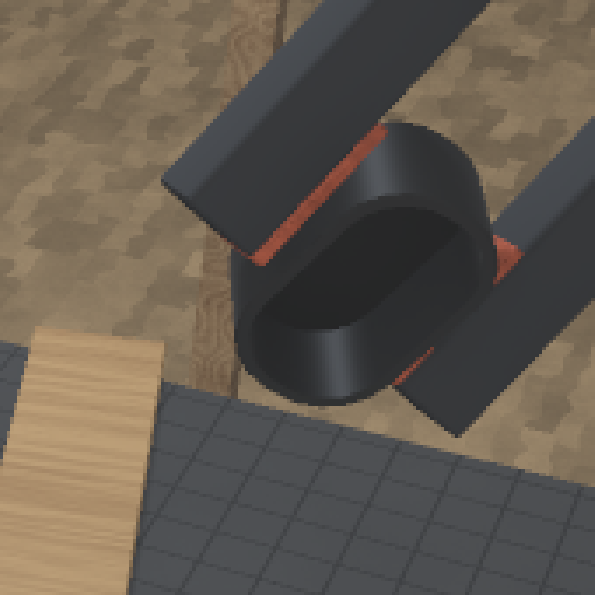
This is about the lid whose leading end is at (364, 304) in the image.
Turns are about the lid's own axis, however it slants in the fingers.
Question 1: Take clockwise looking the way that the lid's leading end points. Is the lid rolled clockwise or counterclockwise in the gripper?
Clockwise

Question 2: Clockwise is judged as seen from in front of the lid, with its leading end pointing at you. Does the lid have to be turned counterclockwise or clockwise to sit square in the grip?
Clockwise

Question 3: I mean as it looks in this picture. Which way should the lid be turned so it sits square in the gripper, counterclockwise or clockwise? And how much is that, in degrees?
Clockwise, 8.0°
